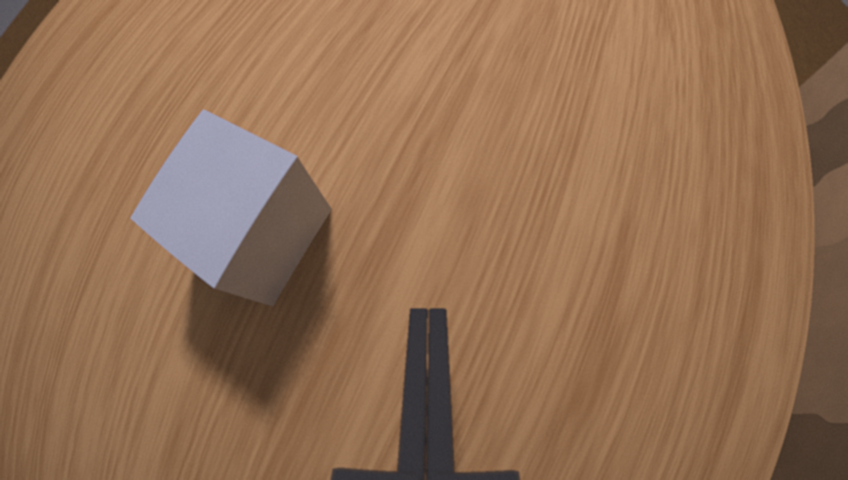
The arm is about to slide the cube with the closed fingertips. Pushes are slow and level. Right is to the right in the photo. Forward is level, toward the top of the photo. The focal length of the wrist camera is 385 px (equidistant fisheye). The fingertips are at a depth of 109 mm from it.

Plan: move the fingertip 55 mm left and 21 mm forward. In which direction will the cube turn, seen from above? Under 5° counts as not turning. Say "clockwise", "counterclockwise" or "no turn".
clockwise
